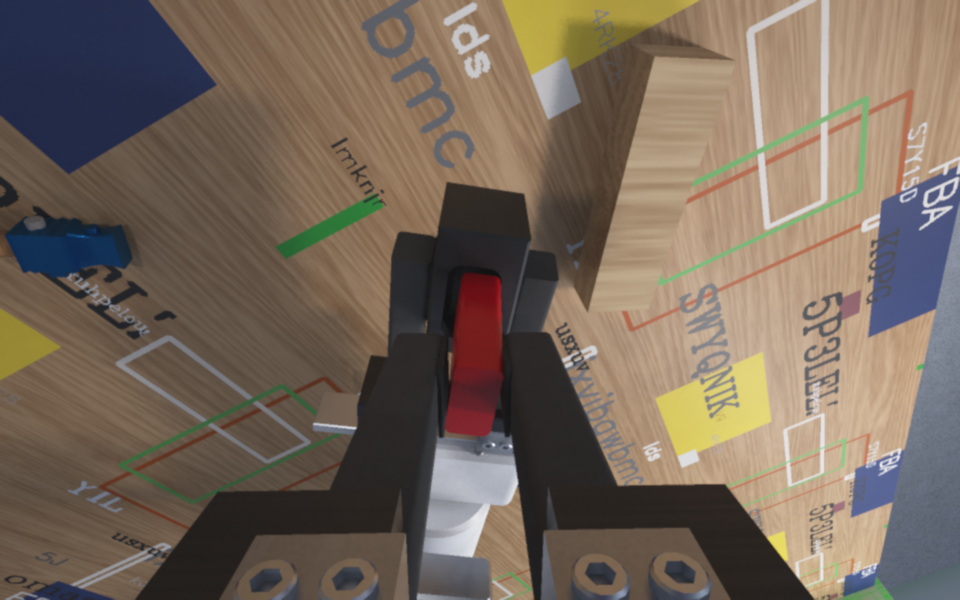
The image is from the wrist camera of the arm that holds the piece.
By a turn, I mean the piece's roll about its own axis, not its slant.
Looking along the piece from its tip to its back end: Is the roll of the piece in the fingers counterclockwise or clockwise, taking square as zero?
Counterclockwise
